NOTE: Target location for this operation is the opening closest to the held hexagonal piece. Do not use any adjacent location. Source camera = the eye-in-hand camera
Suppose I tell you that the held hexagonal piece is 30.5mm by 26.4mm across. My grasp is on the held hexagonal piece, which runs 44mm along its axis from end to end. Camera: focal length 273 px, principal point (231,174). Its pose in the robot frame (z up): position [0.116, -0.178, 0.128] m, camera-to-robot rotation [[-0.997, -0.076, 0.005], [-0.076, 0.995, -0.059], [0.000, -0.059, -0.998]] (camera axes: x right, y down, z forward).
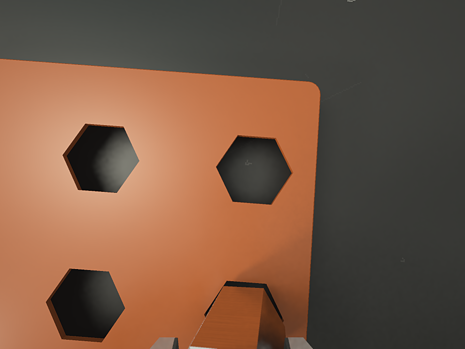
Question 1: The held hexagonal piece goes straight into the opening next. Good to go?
No. Tilt the held hexagonal piece's back end 9 degrees right, pivoting on its leading end. Turn it 4 degrees clockwise, as seen from its back end. Then slide it straight in.

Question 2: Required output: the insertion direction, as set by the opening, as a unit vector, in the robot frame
[0.00, 0.00, -1.00]

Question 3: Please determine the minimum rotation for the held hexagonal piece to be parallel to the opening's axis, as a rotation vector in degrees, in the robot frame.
[0, -9, 0]

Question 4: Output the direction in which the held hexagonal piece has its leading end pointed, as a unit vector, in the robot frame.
[-0.16, 0.00, -0.99]

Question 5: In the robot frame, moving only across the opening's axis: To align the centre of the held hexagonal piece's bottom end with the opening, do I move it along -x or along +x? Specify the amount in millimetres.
-x, 0.3 mm

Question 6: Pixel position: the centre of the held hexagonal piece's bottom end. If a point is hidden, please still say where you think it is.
(243,322)

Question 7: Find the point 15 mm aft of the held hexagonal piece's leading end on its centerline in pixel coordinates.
(238,343)

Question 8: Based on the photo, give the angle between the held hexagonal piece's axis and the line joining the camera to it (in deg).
25 degrees

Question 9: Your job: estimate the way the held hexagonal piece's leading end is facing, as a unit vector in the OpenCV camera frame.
[0.16, 0.07, 0.99]

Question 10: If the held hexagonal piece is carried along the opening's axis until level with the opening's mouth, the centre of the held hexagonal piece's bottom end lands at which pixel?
(243,317)
